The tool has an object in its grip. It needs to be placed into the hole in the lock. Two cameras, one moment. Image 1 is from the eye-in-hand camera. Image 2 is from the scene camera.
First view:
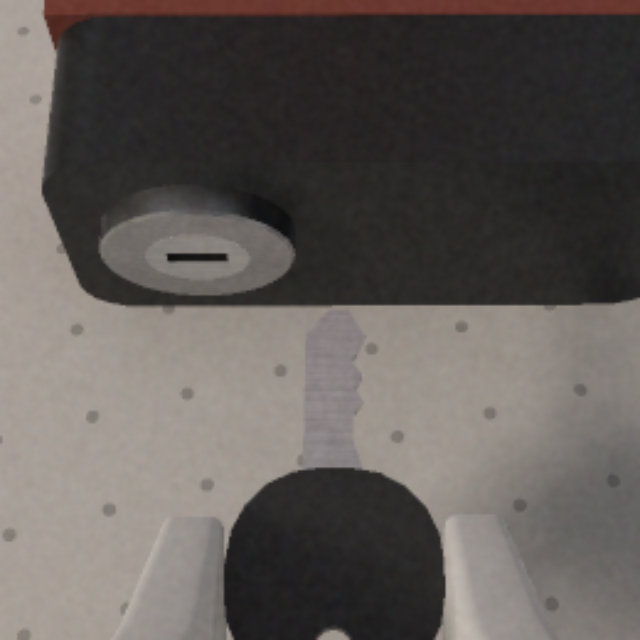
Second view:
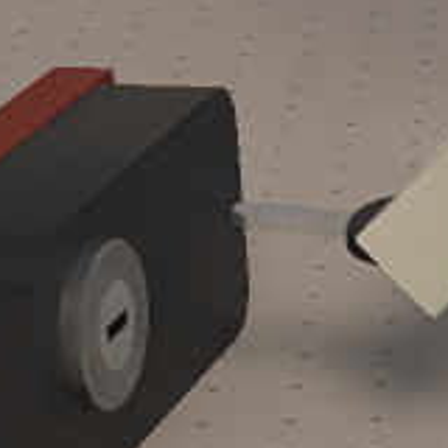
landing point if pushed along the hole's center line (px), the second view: (155, 208)

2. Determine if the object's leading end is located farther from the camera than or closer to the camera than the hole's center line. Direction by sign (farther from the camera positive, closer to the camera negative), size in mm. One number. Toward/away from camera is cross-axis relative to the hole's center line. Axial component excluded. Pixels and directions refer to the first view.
-12

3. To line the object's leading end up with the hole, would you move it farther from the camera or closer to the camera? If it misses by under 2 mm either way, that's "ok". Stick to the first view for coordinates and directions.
farther
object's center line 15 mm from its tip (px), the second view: (331, 221)
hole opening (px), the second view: (117, 325)
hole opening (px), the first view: (197, 257)
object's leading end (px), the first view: (338, 313)
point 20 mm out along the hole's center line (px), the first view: (190, 406)

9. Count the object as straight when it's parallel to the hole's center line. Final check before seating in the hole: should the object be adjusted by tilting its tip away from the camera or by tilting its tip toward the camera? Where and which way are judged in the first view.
It should be adjusted by tilting its tip 3° away from the camera.
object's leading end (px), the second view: (234, 212)
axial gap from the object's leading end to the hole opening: 13 mm
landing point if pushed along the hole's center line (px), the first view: (337, 216)
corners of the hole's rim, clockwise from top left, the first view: (166, 253), (227, 253), (228, 261), (168, 261)
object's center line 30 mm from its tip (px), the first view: (334, 577)

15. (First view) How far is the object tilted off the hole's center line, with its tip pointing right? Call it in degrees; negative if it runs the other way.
1
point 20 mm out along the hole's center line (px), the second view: (245, 333)
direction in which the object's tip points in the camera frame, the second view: [-0.92, -0.15, 0.35]
